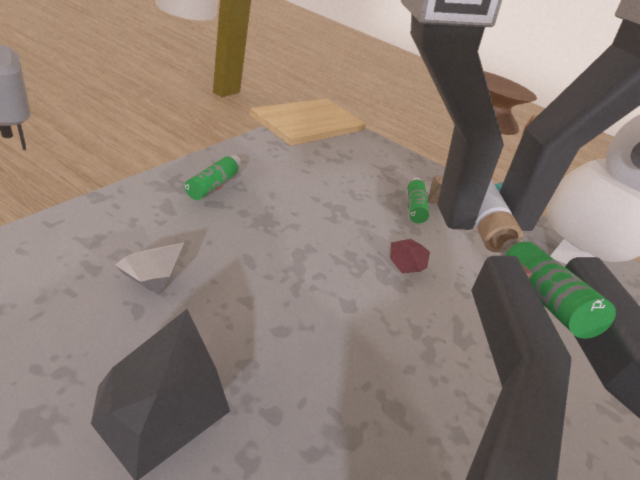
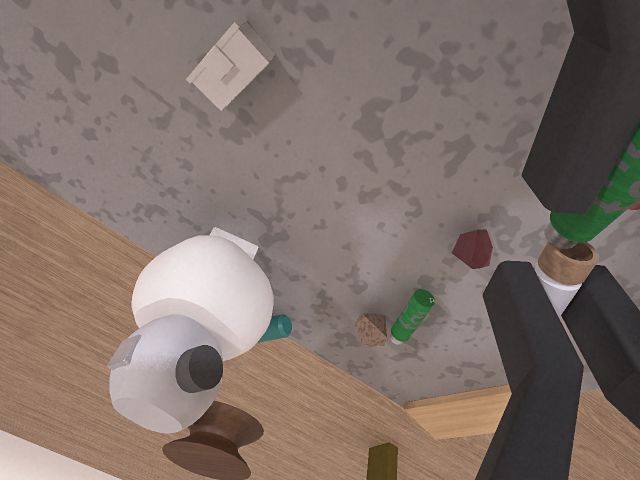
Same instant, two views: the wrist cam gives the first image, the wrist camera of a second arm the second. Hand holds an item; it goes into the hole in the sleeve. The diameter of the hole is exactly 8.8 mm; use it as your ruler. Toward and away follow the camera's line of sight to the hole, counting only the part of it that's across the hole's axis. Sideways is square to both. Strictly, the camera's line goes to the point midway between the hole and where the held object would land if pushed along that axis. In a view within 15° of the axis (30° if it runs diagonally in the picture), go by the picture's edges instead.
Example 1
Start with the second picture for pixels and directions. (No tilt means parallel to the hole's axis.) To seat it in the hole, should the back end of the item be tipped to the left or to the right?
left
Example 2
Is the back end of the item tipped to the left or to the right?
right
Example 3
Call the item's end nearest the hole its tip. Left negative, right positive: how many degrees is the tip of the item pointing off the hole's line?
-11°
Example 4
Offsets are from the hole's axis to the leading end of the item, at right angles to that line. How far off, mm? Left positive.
4 mm
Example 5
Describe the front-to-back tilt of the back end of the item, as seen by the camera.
Leaning toward the camera
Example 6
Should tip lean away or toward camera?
toward
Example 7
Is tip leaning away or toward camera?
away
